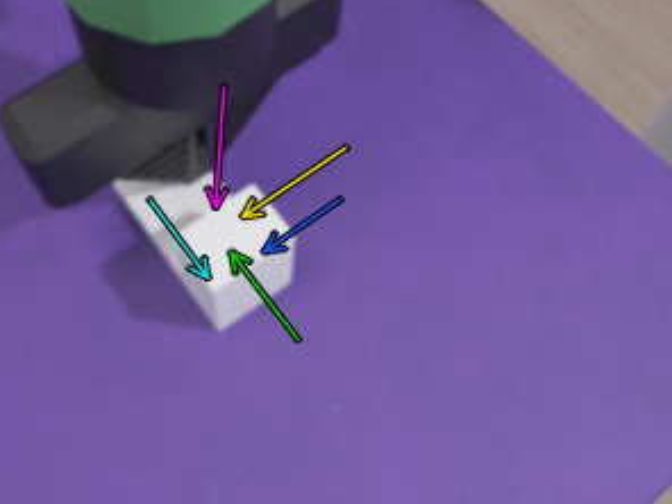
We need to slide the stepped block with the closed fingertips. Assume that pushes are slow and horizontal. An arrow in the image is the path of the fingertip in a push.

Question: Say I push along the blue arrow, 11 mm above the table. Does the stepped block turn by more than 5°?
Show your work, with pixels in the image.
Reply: The push goes from (340, 199) to (264, 251).
In the image, it goes mostly left.
The center of mass is at (218, 243). Projected to the push's height, it's at (219, 251).
The push's line passes below the center of mass.
Pushing left, below the center of mass, turns it clockwise.
Answer: Yes.
